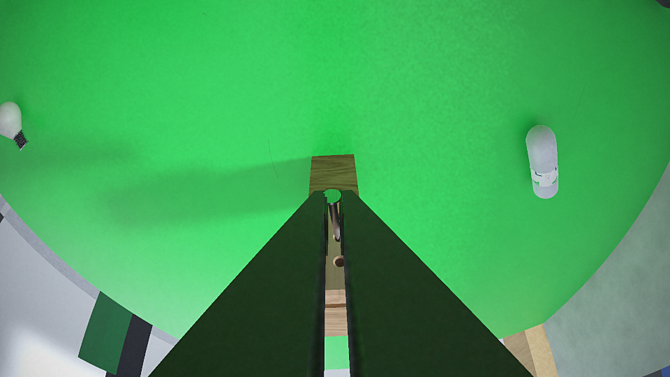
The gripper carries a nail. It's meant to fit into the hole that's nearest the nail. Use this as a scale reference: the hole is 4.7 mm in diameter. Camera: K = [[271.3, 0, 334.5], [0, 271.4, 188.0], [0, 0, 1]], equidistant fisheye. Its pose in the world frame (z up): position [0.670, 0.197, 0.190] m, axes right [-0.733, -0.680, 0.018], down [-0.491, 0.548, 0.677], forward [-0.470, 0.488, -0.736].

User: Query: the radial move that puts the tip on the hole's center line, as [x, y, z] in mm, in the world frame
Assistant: [-0.4, -0.4, -2.4]
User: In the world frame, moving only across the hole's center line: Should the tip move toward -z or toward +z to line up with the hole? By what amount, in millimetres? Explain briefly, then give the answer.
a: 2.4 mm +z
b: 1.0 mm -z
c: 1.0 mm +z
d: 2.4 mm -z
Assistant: Move to the right ≈ 0.7 mm, along [-0.70, -0.72, -0.03]
Move further from the camera ≈ 2.4 mm, along [0.02, 0.02, -1.00]
z: 0.7 × -0.03 + 2.4 × -1.0 = -2.4 mm
Final answer: d
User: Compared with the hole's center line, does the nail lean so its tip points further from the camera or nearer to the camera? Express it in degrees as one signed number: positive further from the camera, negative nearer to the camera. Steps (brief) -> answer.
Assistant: If it were straight, the nail would be seen about 37° from end-on
It's seen about 36° from end-on
Its back end leans 37 - 36 = 1° nearer to the camera, so its tip points further from the camera
Final answer: 1
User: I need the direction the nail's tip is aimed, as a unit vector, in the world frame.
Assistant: [-0.75, 0.66, -0.02]
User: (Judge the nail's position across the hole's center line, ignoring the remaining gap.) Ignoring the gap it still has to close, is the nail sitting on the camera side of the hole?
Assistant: Yes
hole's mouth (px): (339, 237)
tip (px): (337, 239)
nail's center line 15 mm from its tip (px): (334, 219)
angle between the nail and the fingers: 67 degrees
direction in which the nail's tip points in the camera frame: [0.10, 0.72, 0.69]
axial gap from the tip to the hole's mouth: 1.5 mm
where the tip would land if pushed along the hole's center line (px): (338, 241)
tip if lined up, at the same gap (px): (339, 235)
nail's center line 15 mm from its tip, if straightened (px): (336, 218)
